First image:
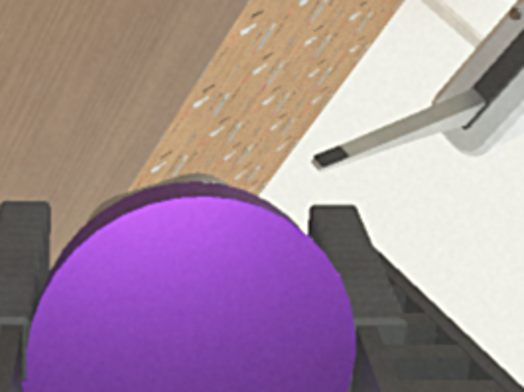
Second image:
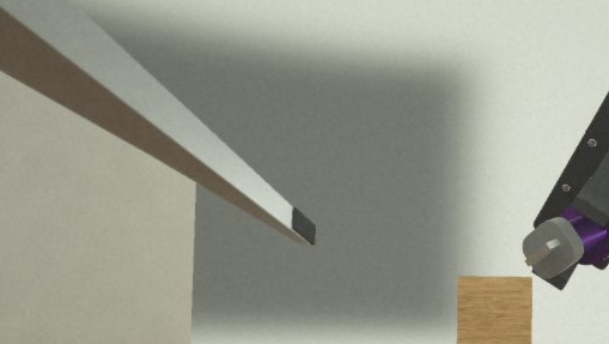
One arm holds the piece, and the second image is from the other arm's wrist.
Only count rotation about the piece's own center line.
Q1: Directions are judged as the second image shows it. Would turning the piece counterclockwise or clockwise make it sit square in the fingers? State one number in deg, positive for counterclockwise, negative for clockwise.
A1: 18
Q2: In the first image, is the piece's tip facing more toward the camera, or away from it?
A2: Away
